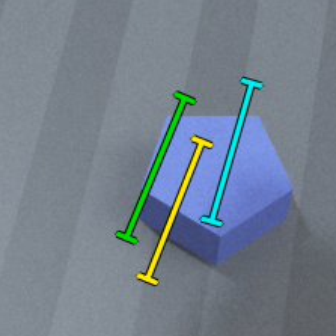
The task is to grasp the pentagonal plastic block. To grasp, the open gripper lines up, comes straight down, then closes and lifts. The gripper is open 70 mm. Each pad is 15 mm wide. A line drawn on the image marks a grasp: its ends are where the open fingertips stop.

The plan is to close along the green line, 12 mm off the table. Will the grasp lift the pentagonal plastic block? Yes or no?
Yes
